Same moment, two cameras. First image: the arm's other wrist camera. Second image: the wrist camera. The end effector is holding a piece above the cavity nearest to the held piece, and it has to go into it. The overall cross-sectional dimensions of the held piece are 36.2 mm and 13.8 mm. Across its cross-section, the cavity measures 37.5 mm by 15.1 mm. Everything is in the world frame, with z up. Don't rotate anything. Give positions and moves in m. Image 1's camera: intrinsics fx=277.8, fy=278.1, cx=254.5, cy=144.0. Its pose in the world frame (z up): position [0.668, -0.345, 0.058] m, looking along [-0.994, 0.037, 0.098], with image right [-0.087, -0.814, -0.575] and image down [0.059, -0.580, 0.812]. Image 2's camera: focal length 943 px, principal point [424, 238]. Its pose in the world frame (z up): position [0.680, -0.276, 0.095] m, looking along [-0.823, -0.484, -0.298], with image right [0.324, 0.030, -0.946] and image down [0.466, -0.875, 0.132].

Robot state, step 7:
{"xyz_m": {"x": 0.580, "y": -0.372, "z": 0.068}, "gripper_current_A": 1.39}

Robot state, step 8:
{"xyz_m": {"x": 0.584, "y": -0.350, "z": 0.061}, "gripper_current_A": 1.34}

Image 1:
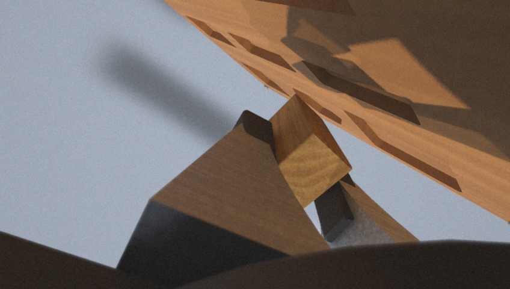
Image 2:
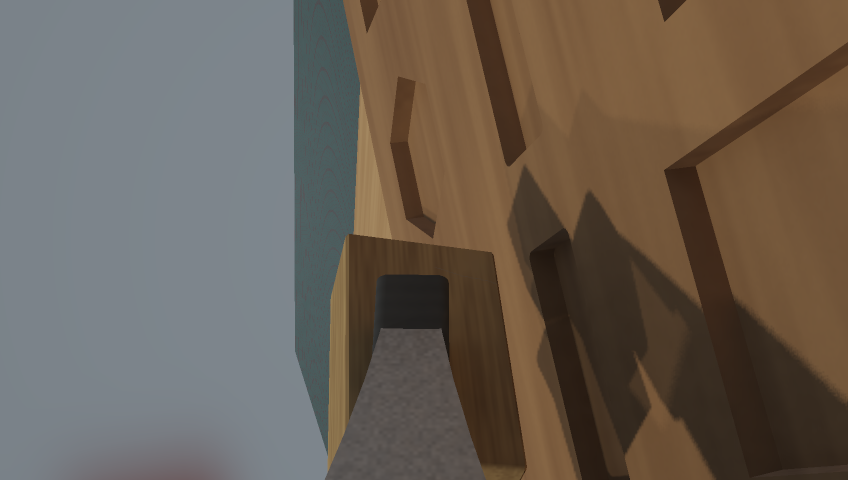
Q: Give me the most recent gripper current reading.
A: 1.34 A
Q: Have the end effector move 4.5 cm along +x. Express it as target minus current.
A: {"x": 0.045, "y": 0.000, "z": 0.000}
